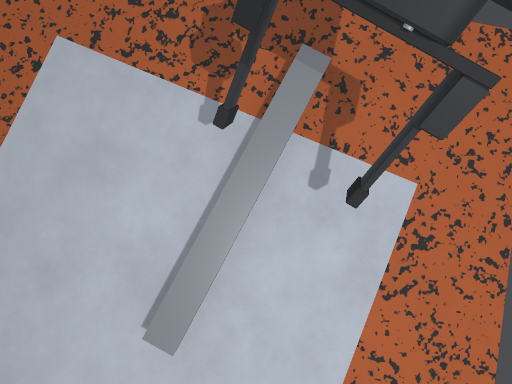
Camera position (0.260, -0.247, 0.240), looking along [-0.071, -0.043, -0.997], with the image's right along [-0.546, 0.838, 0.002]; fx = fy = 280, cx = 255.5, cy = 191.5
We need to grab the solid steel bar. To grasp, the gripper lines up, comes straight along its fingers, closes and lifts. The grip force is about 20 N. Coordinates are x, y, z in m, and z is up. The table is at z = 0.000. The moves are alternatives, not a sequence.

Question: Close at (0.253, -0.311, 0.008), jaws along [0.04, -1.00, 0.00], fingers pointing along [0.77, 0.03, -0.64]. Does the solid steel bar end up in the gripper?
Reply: No.

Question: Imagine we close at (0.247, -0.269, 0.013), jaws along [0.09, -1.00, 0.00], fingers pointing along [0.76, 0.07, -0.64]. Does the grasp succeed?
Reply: Yes

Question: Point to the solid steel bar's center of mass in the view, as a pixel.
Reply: (241, 193)
